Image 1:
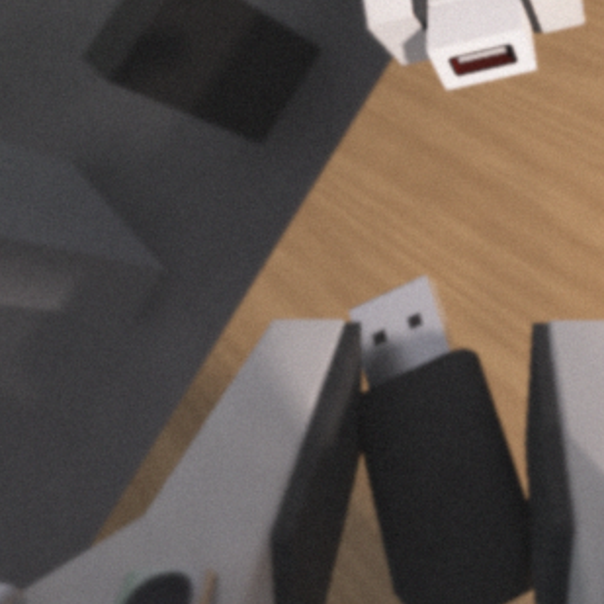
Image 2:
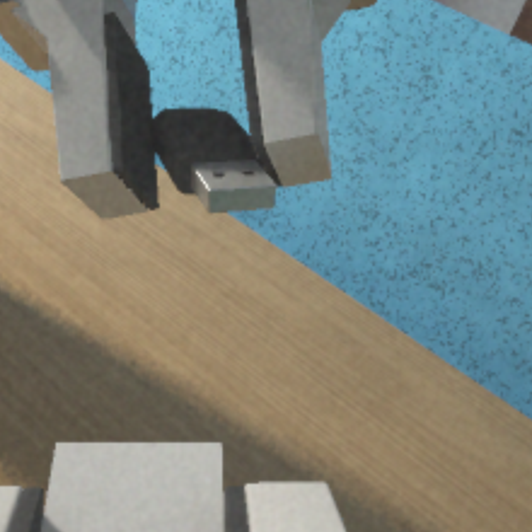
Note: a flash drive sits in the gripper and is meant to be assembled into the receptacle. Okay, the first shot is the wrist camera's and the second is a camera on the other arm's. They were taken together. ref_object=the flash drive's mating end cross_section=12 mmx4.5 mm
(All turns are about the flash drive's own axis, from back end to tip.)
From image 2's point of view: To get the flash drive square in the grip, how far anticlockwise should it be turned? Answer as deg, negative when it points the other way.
+17

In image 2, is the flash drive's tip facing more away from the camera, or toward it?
Toward

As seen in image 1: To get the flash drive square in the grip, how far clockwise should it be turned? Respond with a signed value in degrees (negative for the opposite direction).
+17

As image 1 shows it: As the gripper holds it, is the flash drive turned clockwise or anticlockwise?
Anticlockwise

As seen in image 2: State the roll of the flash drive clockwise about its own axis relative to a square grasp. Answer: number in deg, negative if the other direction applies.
+17
